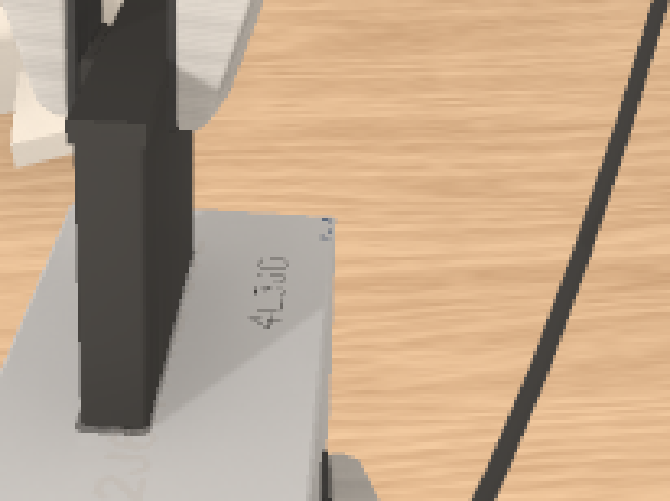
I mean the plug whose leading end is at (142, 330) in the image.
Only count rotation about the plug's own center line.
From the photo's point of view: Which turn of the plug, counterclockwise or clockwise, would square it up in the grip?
clockwise
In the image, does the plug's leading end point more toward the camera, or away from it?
away
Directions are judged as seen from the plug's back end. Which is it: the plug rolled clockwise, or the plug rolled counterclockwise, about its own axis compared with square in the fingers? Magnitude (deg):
counterclockwise, 9°
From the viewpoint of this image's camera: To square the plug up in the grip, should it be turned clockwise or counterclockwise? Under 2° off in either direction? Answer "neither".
clockwise
